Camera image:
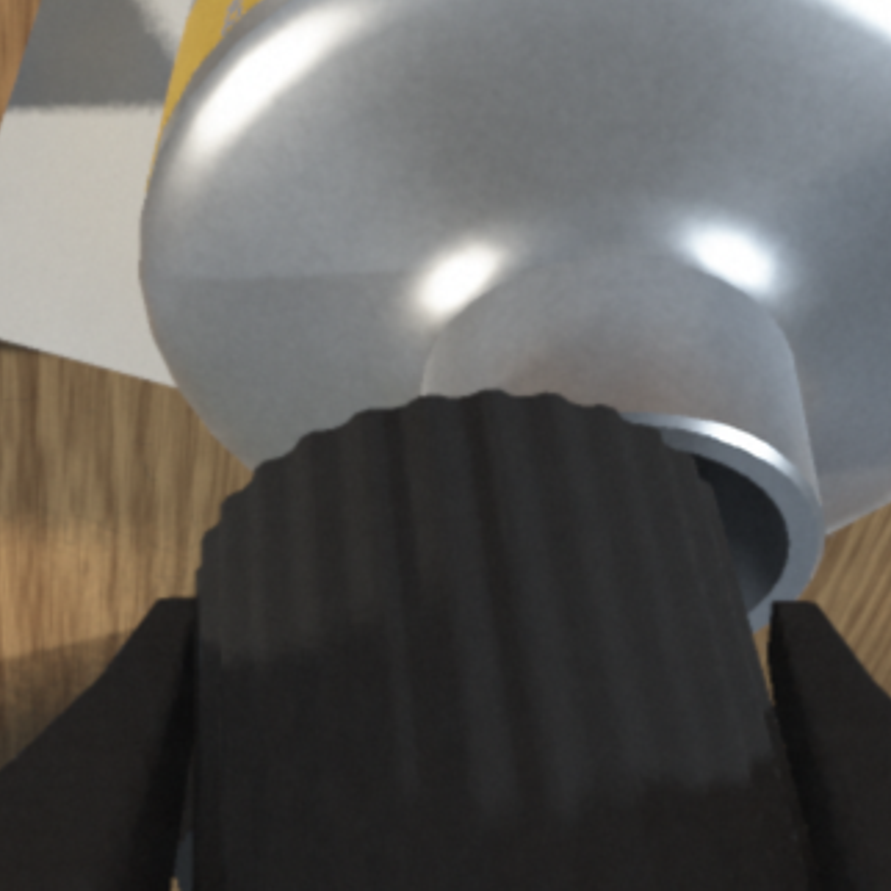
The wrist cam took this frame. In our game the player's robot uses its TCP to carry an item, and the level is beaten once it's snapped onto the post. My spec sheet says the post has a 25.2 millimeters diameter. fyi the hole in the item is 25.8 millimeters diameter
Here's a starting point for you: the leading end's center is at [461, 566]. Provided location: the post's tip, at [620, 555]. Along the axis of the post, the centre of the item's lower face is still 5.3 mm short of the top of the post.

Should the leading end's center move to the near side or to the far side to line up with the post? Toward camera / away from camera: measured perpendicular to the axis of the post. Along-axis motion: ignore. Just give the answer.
Far side
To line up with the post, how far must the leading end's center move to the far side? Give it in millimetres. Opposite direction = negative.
7
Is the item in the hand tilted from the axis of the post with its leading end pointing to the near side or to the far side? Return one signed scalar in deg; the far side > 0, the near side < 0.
-1
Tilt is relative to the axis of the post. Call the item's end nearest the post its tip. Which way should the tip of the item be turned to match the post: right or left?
Right
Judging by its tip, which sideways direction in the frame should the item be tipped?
Right
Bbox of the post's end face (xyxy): [424, 424, 816, 668]
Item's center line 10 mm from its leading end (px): [482, 725]
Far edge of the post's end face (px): [619, 668]
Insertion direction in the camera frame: [0.01, -0.62, 0.79]
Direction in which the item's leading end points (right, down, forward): [-0.11, -0.62, 0.77]
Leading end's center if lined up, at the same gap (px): [626, 630]
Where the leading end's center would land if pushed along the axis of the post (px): [461, 491]
